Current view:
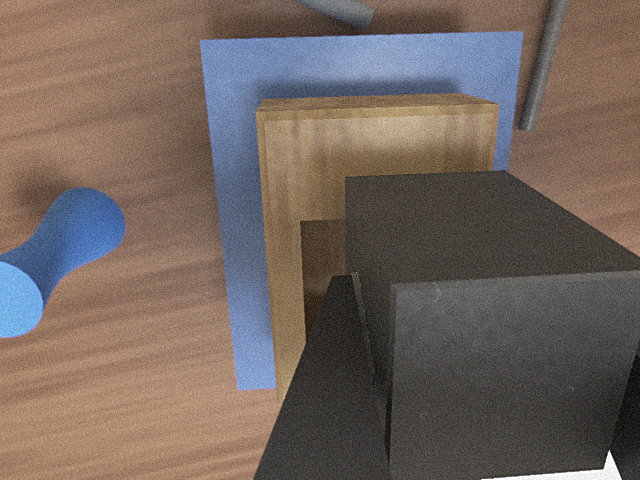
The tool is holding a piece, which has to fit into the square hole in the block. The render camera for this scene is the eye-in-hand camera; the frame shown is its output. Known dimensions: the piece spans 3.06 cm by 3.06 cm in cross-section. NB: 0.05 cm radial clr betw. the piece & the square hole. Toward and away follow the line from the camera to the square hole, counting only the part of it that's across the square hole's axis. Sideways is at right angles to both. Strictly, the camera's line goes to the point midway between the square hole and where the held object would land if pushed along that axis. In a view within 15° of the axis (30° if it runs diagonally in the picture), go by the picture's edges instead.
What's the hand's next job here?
Tilt the piece's rear end 2° toward the camera, pivoting on its leading end. Shift the piece 11 mm left and 6 mm away from the camera. Then slide it straight in.
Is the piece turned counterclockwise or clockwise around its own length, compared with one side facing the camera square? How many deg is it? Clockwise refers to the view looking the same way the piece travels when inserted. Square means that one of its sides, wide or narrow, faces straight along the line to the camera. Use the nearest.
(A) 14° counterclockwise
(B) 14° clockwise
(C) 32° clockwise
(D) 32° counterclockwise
C
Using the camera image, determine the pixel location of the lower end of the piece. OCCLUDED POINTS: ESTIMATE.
[420, 246]
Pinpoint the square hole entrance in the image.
[378, 288]
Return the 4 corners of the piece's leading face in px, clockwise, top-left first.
[347, 178], [500, 172], [483, 305], [347, 313]
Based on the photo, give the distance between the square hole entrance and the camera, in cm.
10.6 cm
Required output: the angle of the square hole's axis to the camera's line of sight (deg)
29°
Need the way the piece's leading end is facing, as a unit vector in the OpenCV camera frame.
[-0.08, -0.39, 0.92]
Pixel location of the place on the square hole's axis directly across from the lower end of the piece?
[379, 290]
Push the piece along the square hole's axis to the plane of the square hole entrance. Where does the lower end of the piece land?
[419, 244]
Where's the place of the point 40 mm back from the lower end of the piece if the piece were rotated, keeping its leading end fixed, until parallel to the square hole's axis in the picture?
[493, 364]
